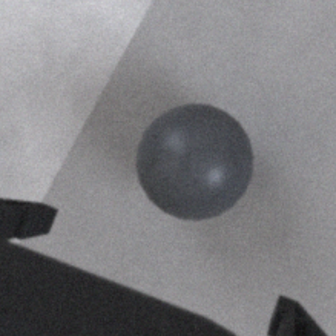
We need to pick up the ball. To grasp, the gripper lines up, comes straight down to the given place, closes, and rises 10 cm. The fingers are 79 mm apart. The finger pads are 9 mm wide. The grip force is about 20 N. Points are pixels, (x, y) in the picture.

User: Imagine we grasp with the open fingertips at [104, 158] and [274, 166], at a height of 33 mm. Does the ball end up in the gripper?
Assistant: Yes.
